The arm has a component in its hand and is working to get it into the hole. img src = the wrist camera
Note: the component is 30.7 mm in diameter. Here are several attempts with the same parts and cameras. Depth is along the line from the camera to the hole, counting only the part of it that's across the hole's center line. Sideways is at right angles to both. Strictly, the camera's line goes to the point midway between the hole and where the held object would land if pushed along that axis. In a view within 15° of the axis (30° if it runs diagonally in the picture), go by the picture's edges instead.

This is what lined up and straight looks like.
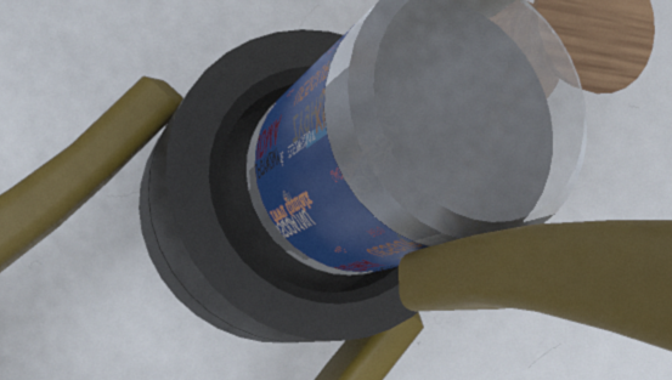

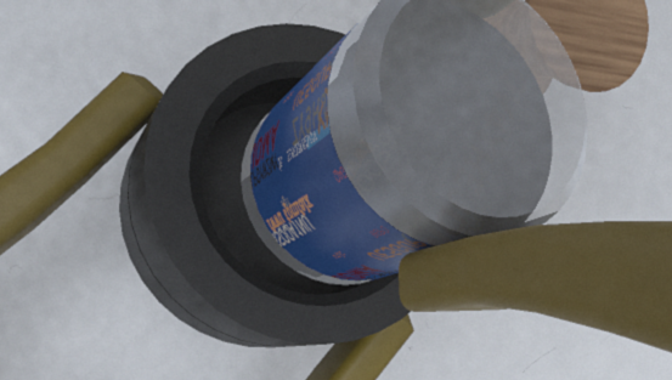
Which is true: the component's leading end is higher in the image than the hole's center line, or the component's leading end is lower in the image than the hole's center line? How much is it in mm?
2.2 mm lower
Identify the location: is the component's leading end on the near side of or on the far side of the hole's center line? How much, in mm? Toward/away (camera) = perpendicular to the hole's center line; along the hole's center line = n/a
1.2 mm to the far side
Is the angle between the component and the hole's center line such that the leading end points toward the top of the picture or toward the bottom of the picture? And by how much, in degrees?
1.0° down
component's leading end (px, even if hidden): (335, 191)
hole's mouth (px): (320, 183)

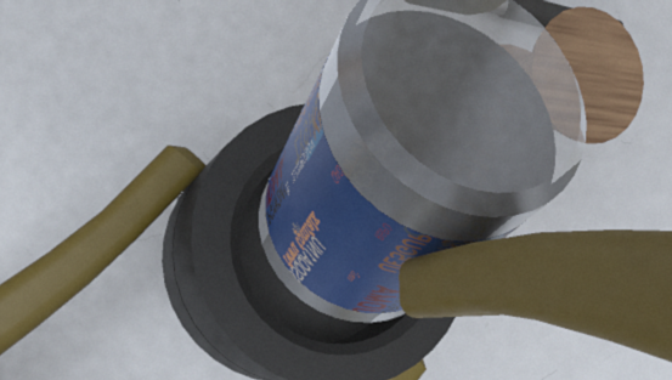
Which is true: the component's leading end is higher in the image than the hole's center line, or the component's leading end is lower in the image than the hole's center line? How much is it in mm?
1.2 mm higher
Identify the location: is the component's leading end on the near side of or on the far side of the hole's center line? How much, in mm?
3.2 mm to the near side
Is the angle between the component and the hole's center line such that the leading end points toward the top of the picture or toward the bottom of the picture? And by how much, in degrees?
13.7° down
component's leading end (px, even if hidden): (354, 233)
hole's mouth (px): (344, 244)
